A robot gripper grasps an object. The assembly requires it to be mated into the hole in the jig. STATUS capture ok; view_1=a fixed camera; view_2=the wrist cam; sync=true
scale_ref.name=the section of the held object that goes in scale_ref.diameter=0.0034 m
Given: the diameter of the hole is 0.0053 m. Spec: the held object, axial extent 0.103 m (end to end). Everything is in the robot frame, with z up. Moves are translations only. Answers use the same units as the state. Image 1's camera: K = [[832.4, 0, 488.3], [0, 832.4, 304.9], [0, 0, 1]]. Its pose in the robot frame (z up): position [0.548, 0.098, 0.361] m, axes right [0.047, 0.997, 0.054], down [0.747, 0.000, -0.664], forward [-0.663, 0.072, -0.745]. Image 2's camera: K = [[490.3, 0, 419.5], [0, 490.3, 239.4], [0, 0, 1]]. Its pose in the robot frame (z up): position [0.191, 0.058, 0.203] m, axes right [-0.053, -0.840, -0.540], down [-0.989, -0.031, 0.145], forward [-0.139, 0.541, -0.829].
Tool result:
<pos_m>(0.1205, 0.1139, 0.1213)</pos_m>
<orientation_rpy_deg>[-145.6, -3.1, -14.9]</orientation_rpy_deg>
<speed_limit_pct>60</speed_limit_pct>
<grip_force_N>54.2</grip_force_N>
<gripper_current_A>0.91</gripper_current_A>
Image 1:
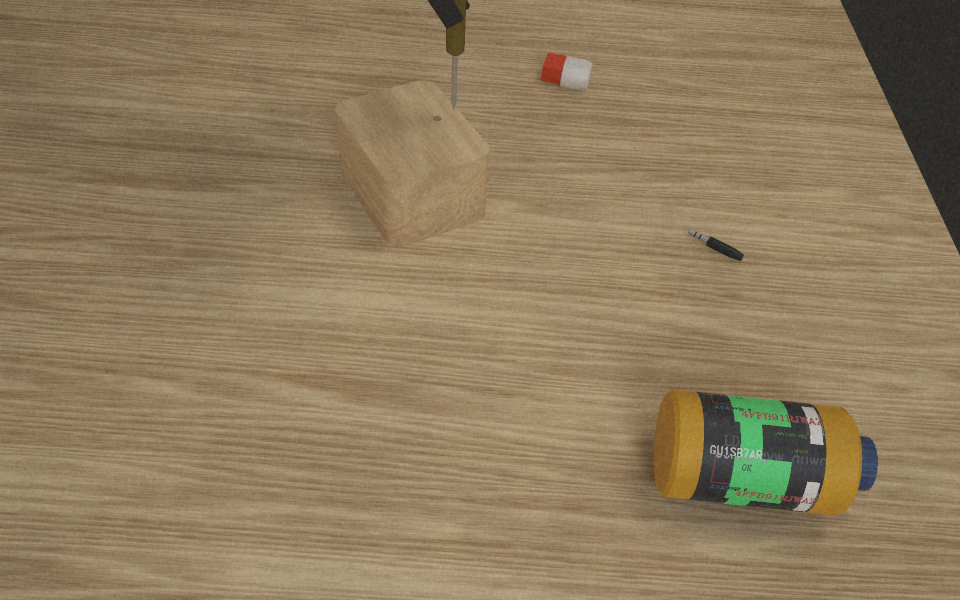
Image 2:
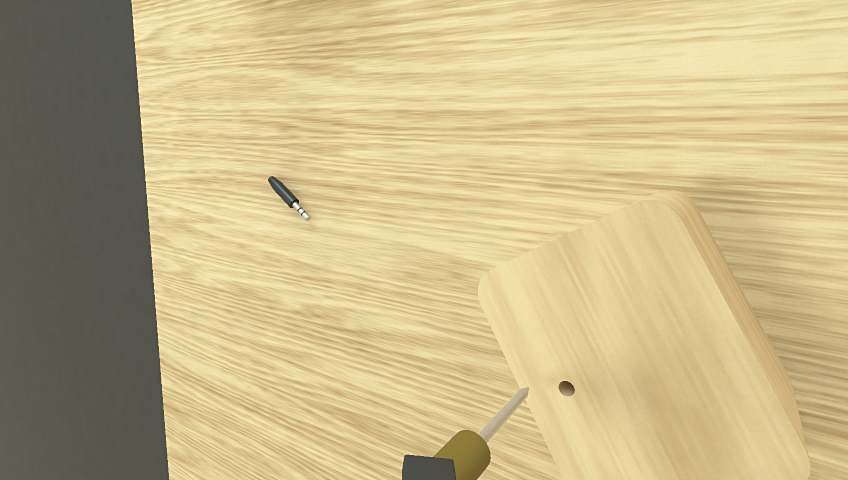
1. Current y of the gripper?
0.1139

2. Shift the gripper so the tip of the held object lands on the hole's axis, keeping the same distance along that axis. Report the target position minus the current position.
(-0.0018, -0.0099, 0.0000)

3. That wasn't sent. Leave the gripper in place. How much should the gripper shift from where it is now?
(0.0000, 0.0000, 0.0000)
